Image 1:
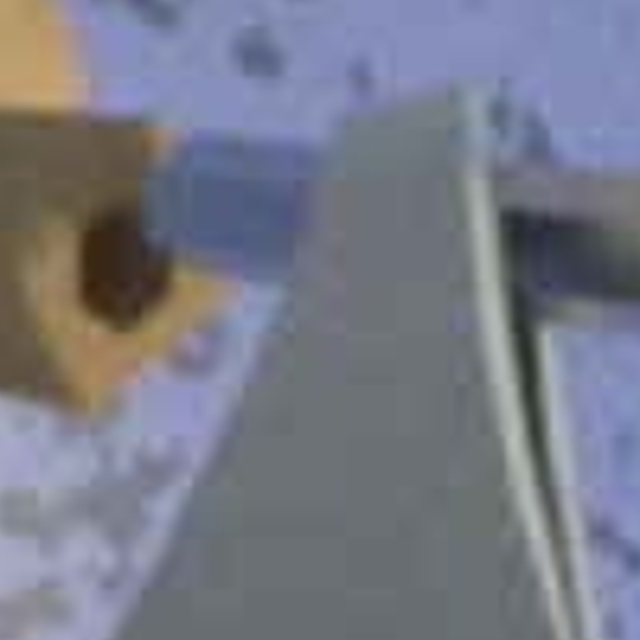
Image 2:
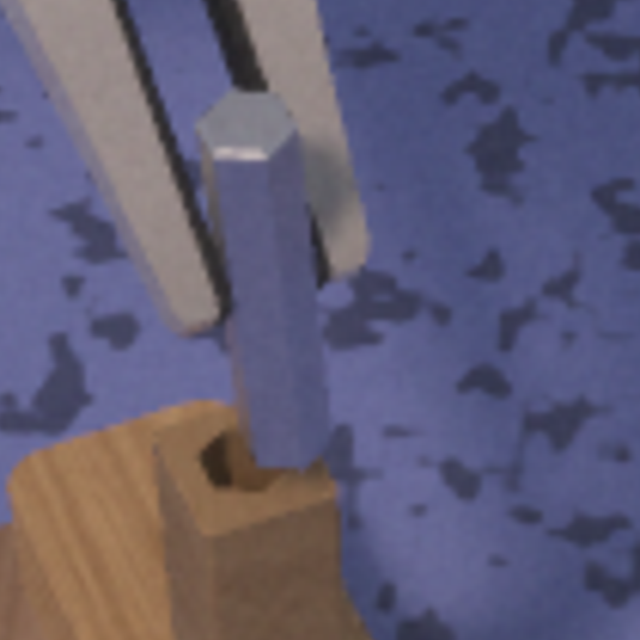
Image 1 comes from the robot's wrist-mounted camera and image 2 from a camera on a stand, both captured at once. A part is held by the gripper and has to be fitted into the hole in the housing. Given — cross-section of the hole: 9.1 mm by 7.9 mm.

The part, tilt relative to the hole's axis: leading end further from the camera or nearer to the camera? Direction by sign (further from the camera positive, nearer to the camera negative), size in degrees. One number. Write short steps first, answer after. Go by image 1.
Leading end at (184, 200)
30 mm back along its center line: (591, 249)
If it were straight, that would be at (567, 236)
The difference has a component of 26.6 px further from the camera
At about 11.61 px/mm, that's 26.6 / 11.61 = 2.3 mm
Its tail end leans asin(2.3 / 30) = 4° that way, so its leading end points nearer to the camera
Answer: -4
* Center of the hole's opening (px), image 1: (124, 266)
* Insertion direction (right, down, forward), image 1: [-0.75, 0.07, 0.66]
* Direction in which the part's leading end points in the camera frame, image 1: [-0.79, 0.03, 0.61]
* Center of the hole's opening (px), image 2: (244, 459)
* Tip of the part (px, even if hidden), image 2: (286, 438)
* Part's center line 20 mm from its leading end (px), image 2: (267, 290)
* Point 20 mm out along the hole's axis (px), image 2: (232, 302)
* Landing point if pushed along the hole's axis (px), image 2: (288, 471)
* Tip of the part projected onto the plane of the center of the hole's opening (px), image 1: (138, 196)
